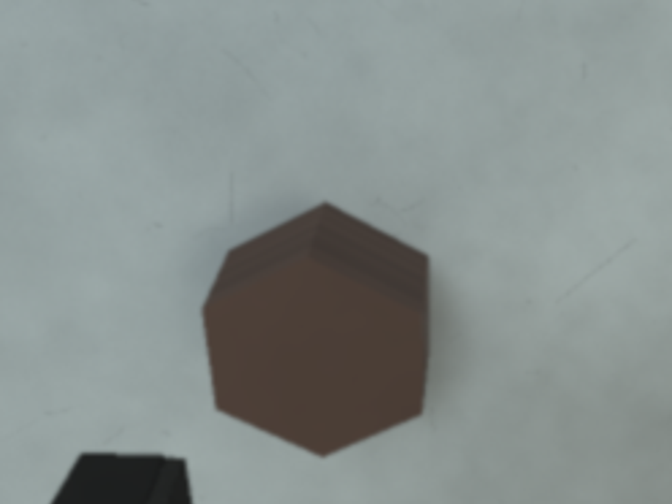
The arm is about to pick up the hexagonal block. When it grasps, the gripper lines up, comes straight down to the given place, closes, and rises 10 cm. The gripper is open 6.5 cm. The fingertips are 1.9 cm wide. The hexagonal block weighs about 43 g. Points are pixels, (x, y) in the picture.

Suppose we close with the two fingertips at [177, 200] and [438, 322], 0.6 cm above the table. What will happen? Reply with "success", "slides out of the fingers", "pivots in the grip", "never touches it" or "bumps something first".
bumps something first
